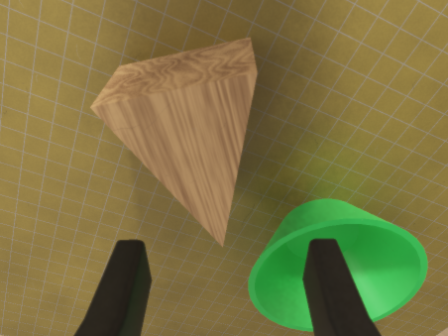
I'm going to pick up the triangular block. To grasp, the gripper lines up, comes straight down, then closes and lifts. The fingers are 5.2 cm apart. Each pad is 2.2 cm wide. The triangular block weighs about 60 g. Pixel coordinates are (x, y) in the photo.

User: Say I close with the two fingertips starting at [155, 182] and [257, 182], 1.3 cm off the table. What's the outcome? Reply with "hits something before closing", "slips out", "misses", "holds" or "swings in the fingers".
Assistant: holds
